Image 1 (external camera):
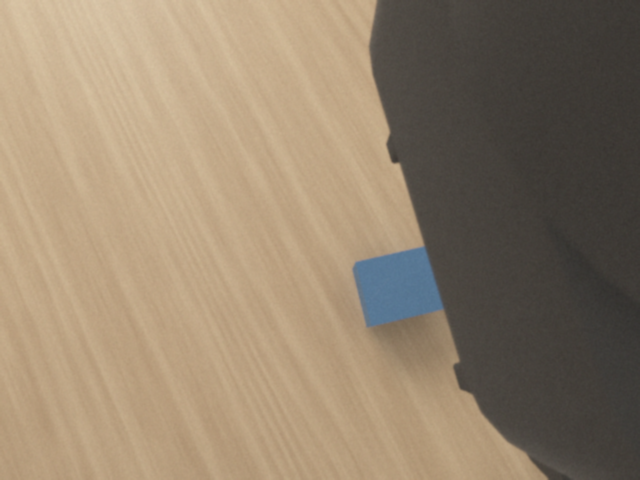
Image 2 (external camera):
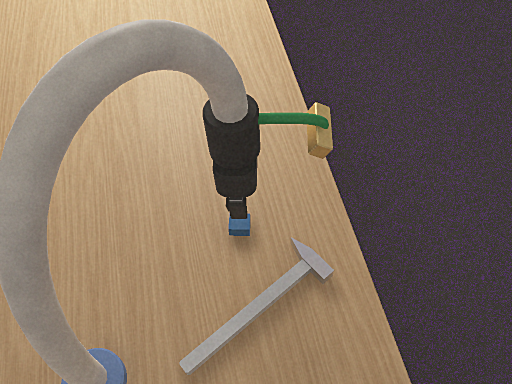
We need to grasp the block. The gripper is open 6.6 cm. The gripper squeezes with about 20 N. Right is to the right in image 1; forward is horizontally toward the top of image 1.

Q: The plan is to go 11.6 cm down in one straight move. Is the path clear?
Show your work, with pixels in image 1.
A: Path of the gripper's tip: [458, 250] to [399, 289]
Height above the table: 10.4 cm to -1.1 cm
After 10.5 cm, a finger hits the table at [447, 359].
Answer: No
